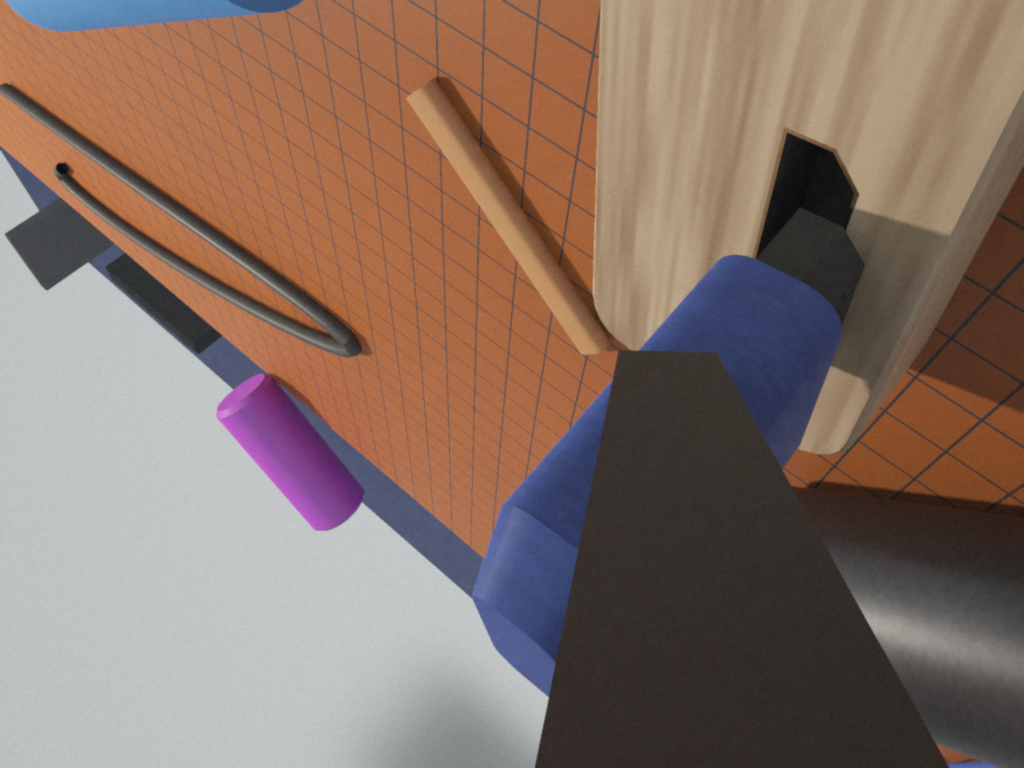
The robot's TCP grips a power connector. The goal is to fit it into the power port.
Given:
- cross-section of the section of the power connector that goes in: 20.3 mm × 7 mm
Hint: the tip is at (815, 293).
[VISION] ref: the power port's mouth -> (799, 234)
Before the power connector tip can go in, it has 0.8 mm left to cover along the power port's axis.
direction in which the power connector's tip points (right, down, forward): [0.64, -0.68, 0.35]
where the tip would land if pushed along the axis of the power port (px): (819, 288)
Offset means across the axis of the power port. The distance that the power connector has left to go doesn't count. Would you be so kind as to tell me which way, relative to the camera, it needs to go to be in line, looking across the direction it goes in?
Toward the camera
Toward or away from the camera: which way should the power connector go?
Toward the camera
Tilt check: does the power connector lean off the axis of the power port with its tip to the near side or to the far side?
near side
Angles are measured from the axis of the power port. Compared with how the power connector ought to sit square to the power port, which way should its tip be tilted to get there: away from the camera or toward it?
Away from the camera
